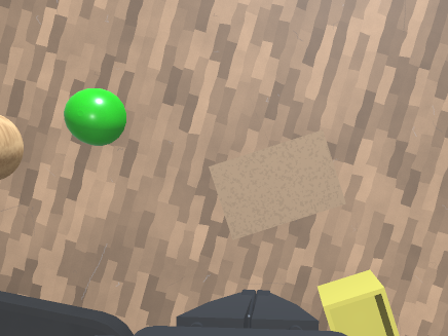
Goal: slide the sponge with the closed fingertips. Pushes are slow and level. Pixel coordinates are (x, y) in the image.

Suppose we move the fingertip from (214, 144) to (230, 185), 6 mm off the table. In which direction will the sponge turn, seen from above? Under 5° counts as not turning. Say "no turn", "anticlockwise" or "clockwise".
anticlockwise
